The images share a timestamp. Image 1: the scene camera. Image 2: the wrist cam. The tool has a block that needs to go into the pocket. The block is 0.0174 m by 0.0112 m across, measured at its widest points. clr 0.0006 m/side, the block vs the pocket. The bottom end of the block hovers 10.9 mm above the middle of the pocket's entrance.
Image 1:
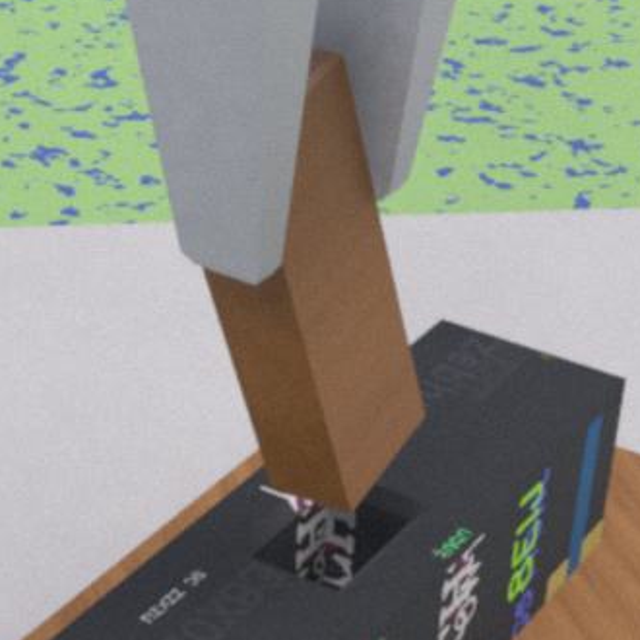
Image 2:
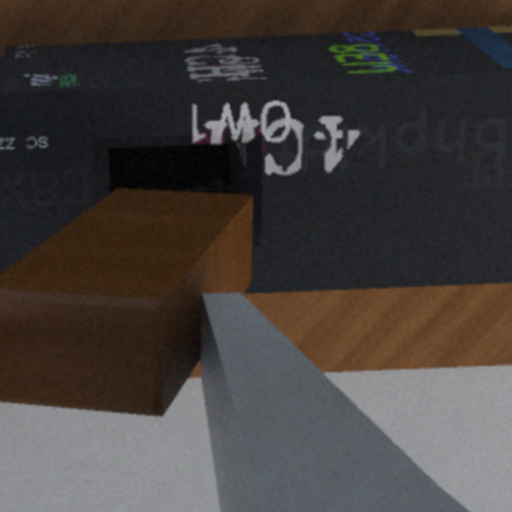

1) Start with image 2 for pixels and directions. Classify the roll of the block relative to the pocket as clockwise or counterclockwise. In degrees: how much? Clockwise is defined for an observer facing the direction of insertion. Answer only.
1.1° clockwise

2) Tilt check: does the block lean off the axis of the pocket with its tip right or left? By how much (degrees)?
14.3° right

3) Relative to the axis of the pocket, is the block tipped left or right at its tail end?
left

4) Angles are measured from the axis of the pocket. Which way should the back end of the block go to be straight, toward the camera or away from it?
Away from the camera, by 10.0°.

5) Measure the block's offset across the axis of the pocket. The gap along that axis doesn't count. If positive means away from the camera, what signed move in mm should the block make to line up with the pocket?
-1.8 mm

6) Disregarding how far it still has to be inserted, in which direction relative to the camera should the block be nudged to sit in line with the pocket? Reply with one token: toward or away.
toward
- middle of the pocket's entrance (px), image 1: (332, 526)
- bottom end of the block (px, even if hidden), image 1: (350, 457)
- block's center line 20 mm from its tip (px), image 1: (315, 327)
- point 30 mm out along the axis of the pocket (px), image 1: (345, 310)
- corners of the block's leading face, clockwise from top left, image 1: (350, 405), (418, 422), (350, 511), (281, 491)
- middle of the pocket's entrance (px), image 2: (179, 193)
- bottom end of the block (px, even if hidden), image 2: (185, 234)
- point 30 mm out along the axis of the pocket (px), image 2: (195, 276)
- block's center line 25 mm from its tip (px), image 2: (137, 283)
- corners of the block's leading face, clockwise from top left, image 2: (124, 193), (248, 199), (246, 275), (124, 267)
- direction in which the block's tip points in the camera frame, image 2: [0.27, -0.27, 0.93]
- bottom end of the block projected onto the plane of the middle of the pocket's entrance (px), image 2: (179, 206)
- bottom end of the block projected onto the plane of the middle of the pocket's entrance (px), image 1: (345, 531)
